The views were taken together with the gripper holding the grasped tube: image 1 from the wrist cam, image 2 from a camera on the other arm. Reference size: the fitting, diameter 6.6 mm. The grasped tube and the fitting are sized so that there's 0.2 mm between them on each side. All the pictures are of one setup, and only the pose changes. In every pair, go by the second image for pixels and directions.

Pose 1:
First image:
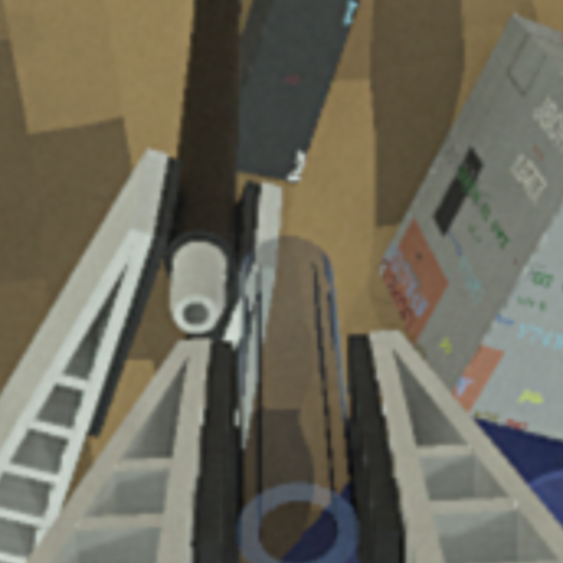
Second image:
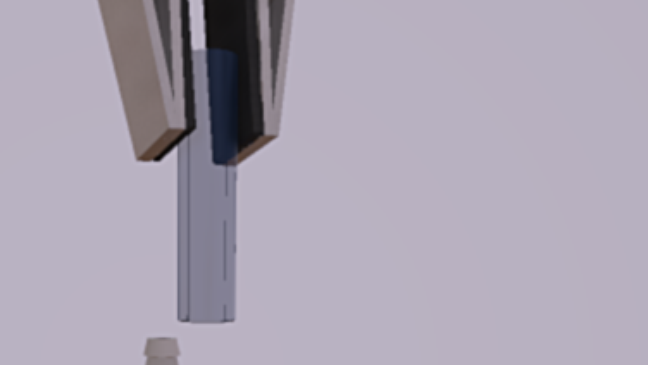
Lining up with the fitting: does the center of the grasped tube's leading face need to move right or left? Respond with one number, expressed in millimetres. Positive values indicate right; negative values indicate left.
-8

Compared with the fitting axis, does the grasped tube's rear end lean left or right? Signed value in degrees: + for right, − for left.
0

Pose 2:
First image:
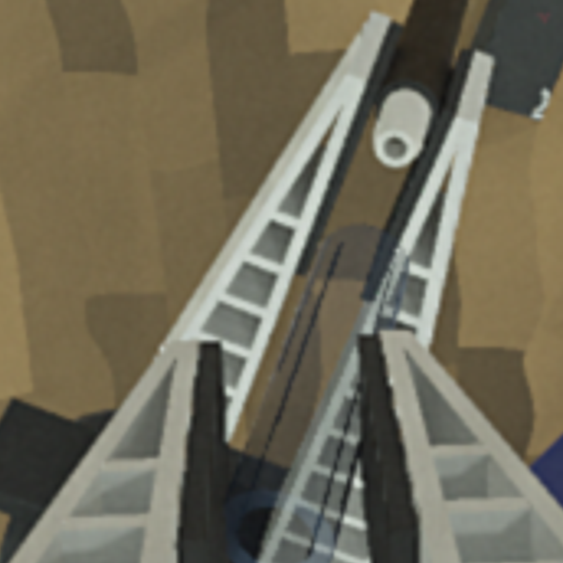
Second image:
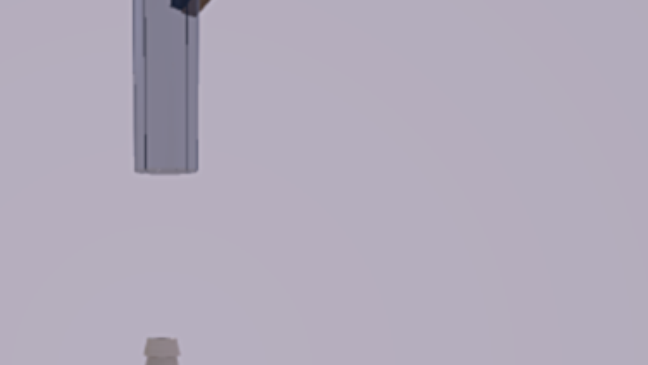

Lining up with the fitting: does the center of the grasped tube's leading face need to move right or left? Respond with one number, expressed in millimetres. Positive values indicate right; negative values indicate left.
-1

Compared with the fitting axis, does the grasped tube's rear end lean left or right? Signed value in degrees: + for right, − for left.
0

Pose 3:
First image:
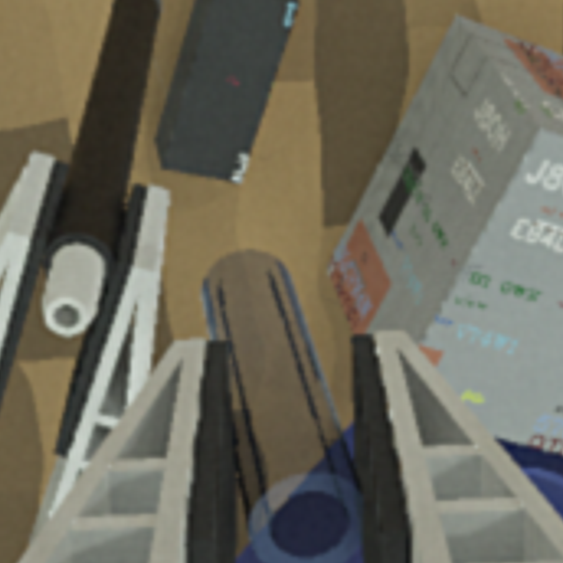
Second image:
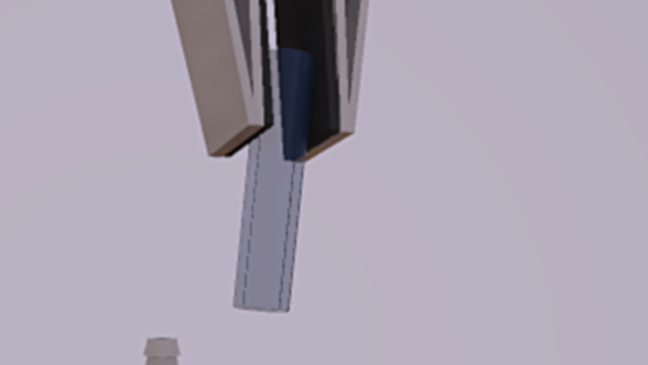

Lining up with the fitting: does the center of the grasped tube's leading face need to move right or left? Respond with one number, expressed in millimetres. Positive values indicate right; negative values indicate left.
-18

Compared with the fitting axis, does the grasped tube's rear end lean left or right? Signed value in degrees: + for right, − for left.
5

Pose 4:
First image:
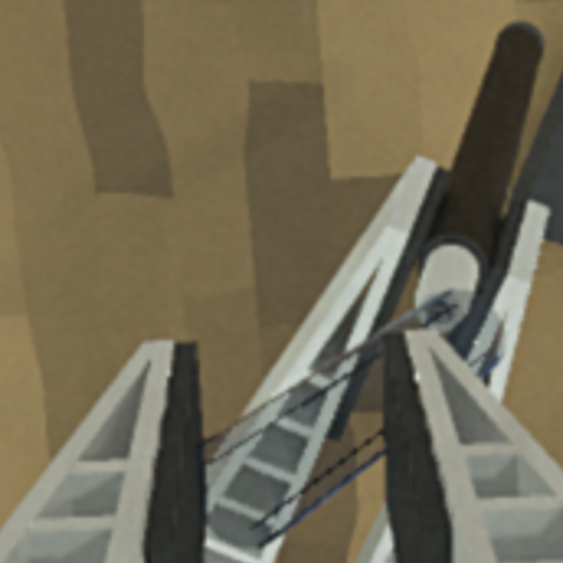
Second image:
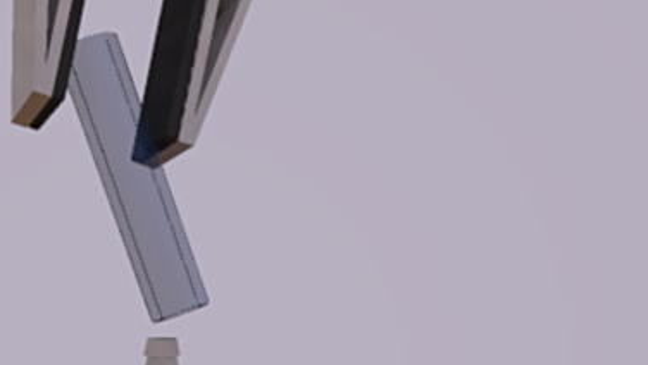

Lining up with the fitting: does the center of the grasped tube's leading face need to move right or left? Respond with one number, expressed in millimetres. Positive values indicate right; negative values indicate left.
-3

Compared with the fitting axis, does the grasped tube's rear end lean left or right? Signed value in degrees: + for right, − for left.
-20

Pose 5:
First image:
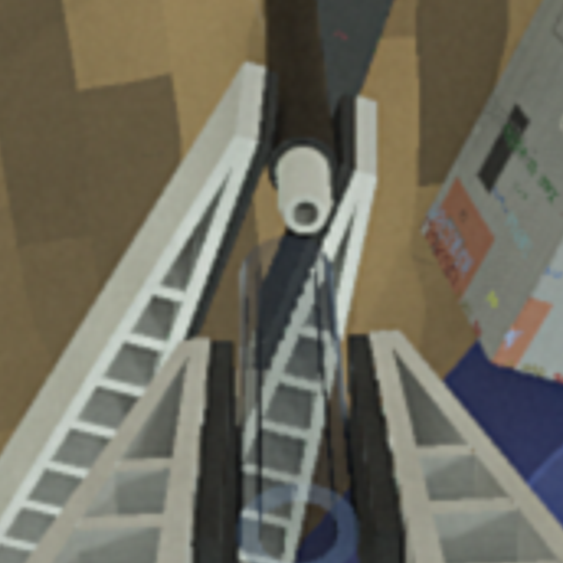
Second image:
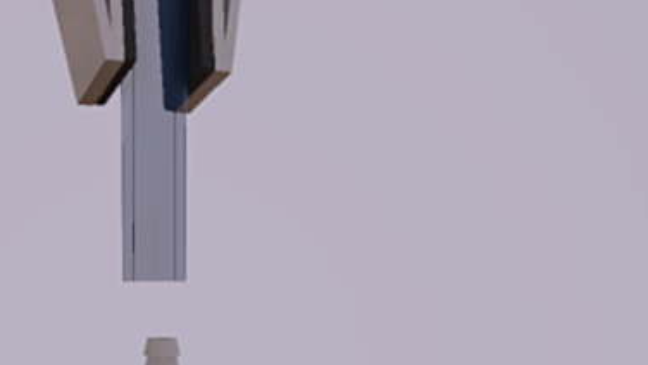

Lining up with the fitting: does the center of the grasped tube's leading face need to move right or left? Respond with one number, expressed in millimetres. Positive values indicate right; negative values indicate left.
1

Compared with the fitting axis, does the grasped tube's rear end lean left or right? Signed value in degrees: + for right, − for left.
0

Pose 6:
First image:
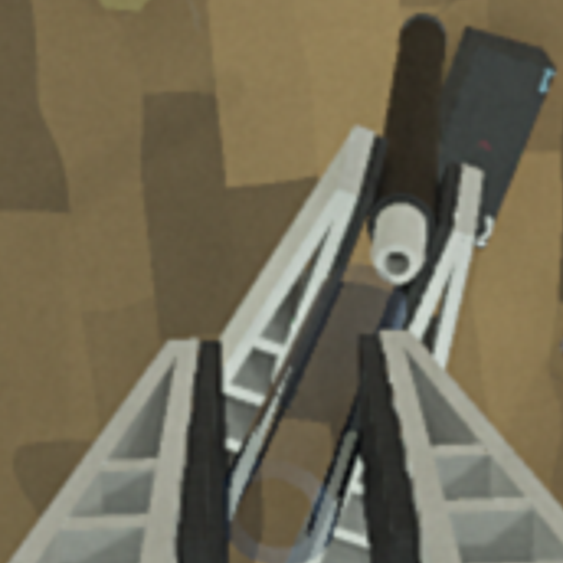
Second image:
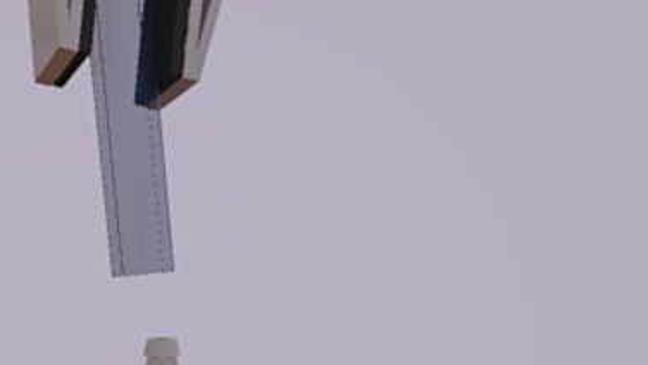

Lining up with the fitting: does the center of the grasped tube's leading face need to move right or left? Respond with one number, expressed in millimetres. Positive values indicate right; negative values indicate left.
3

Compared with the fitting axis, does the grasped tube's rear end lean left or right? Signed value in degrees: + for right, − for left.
-5
